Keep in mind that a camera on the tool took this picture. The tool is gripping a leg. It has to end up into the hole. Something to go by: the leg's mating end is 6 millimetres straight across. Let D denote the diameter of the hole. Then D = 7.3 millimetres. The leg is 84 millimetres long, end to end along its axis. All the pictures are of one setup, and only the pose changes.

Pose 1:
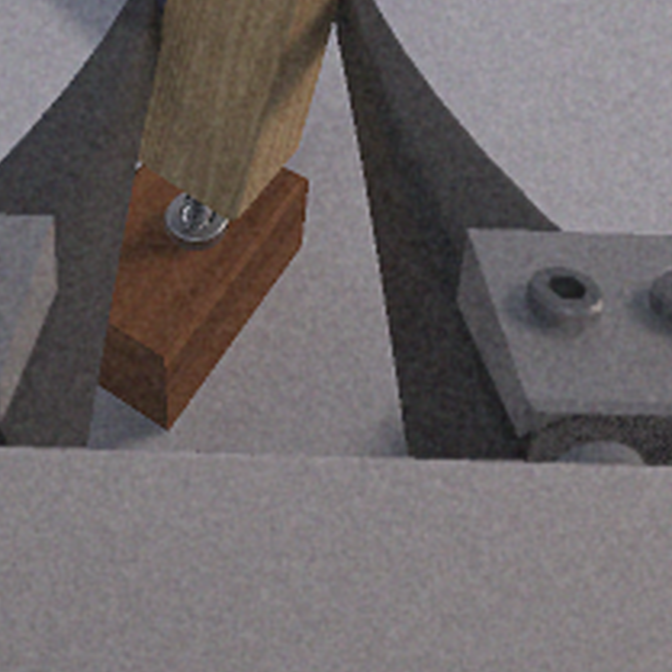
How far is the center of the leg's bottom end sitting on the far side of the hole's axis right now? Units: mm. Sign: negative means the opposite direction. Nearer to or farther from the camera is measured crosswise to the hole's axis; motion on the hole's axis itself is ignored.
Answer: -1.8
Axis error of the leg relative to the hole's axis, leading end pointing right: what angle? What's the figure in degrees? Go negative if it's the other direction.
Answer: -10
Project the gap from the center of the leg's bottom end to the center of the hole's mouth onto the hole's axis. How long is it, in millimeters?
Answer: 0.6 mm

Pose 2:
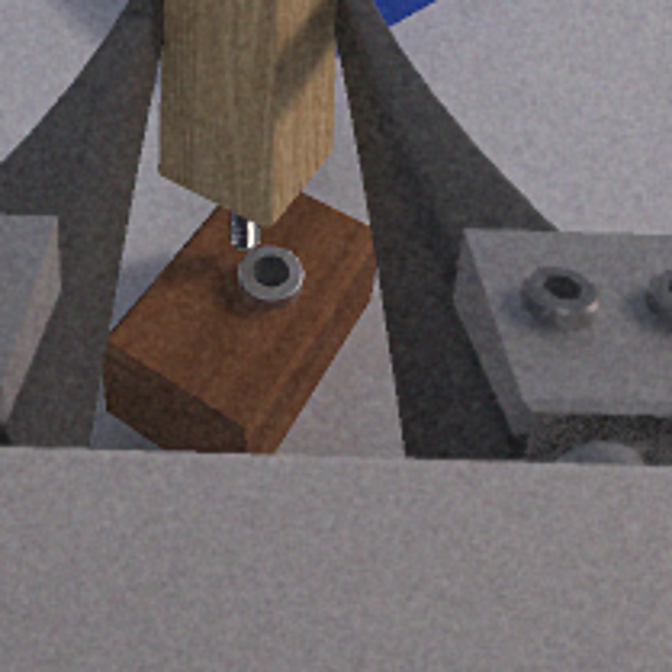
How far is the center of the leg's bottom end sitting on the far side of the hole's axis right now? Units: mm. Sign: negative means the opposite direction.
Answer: +6.1
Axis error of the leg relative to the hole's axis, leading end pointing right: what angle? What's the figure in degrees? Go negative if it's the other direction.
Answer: +1
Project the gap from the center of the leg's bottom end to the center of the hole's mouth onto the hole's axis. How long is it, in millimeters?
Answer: 1.2 mm

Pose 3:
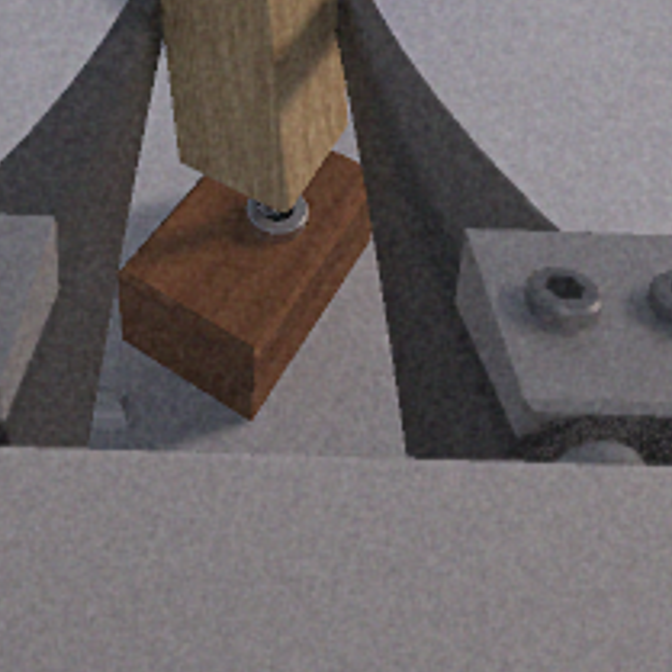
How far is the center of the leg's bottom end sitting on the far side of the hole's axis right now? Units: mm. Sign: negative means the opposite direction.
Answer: +0.2
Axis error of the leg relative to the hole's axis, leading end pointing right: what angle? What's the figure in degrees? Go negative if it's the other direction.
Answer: +6
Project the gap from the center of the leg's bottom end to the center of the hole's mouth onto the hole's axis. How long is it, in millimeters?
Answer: 0.5 mm

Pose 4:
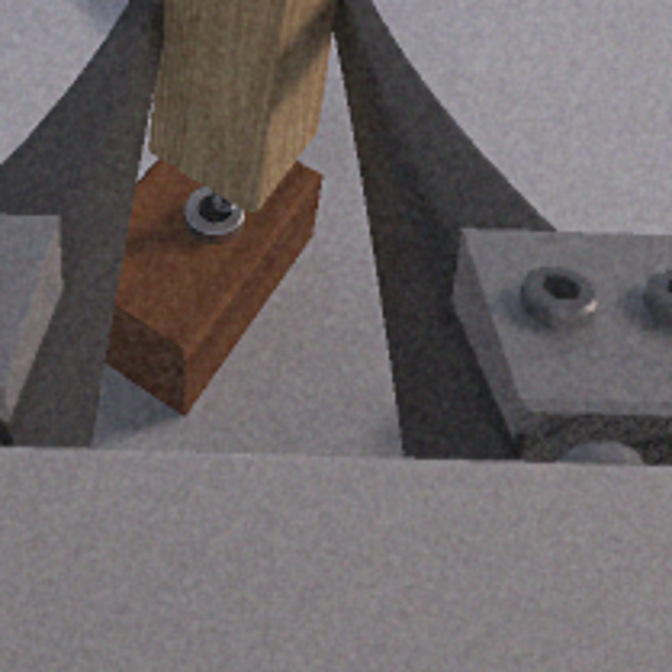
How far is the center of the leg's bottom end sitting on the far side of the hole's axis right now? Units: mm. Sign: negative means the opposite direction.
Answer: 0.0
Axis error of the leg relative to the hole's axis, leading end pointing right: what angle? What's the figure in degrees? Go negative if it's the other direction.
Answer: -2
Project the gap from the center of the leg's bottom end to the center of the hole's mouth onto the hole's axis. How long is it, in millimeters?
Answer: 2.7 mm

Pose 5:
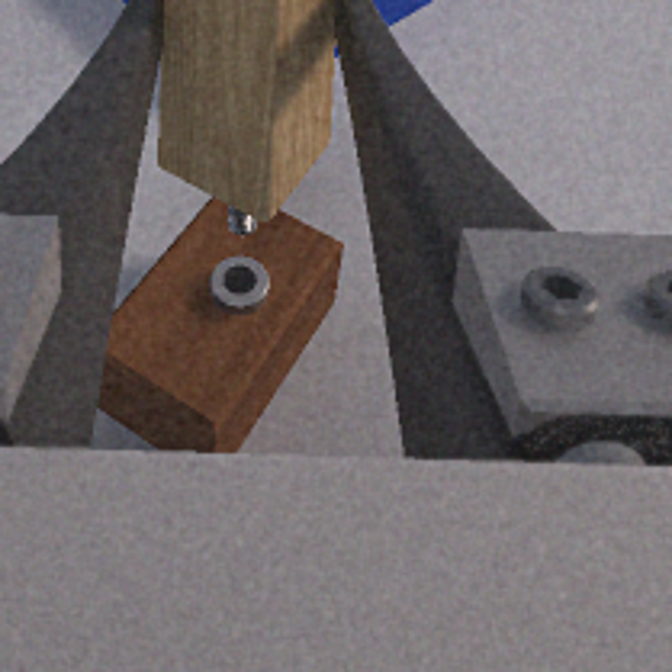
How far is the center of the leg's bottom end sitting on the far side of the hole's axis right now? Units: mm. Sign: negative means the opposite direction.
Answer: 0.0
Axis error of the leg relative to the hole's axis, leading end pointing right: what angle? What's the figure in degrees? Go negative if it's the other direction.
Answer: 0
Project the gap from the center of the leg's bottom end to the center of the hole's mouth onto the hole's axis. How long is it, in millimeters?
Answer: 19.2 mm

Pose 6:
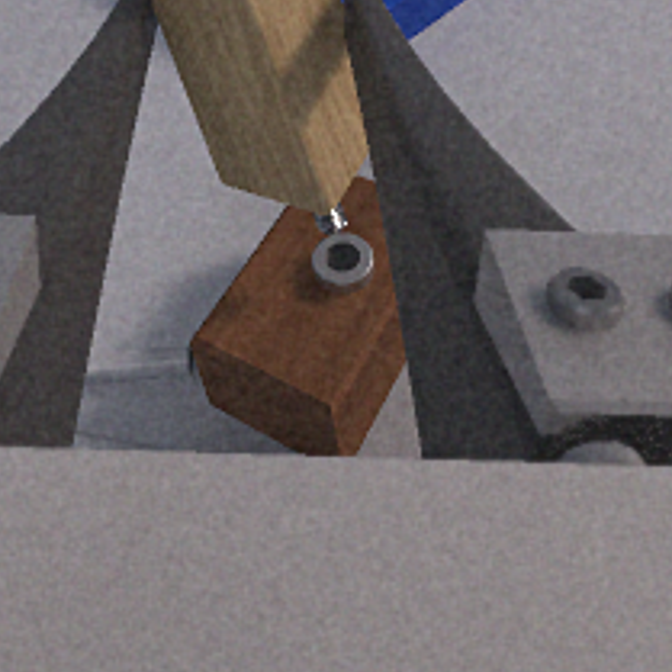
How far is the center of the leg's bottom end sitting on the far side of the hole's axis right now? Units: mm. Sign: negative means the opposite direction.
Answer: +1.0
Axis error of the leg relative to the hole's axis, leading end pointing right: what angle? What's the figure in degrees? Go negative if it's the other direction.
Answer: +9
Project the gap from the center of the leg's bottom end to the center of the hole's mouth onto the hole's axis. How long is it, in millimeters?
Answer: 9.7 mm
